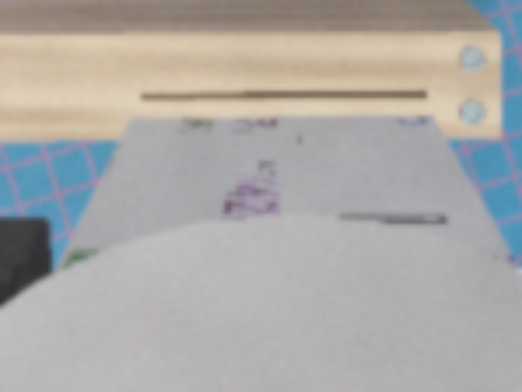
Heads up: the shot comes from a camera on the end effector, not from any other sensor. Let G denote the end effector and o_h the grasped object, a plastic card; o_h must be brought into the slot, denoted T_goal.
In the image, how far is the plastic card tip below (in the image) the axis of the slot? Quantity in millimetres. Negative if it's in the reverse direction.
1.6
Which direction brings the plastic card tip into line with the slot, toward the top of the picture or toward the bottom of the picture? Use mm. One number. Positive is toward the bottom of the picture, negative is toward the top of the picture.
-1.6
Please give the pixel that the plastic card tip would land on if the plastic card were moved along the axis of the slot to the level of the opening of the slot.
(282, 103)
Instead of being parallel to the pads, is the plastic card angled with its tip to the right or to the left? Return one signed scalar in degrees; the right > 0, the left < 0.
-1
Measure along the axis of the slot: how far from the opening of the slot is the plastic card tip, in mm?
Unclear from nearly end-on: about 5 to 26 mm. A look from the side would settle it.
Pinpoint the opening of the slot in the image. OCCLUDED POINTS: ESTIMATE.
(284, 95)
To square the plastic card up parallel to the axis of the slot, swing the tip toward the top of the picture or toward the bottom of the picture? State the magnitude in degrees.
0°
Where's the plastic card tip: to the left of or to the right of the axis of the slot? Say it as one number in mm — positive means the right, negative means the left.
-0.5
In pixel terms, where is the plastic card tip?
(281, 118)
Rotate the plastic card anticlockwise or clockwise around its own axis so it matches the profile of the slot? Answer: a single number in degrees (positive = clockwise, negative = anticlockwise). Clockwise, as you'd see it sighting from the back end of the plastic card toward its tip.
0
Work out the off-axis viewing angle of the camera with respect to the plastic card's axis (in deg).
16
